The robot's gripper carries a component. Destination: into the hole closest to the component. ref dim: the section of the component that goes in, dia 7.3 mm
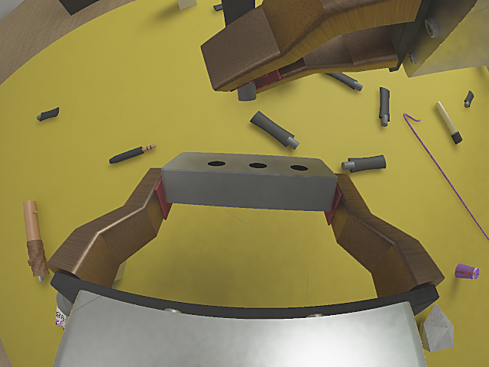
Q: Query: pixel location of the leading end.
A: [247, 99]
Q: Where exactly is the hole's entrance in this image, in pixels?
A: [258, 165]
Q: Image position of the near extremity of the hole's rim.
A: [258, 168]
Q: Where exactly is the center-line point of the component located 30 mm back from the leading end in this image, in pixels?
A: [240, 25]
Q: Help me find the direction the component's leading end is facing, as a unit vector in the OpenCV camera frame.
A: [0.08, 0.83, 0.55]
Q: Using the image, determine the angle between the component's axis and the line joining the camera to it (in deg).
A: 79°
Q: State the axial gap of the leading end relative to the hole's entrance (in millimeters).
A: 28.6 mm
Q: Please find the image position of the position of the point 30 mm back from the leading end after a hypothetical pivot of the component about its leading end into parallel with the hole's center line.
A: [249, 28]
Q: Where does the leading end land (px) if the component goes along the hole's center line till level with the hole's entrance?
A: [245, 167]
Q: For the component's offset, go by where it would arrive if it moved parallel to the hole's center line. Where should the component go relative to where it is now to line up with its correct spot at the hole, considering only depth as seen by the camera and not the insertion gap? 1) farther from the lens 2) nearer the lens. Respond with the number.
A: 1
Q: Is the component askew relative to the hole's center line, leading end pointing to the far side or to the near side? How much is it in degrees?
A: Far side, 12°
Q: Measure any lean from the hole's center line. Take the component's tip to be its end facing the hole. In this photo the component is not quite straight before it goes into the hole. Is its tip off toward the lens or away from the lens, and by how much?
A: Away from the lens, 12°
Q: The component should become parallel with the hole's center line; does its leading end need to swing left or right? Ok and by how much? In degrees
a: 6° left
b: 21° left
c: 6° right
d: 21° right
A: a
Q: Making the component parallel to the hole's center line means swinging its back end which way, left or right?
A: Right
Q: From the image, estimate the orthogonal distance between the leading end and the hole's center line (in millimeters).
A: 6.5 mm
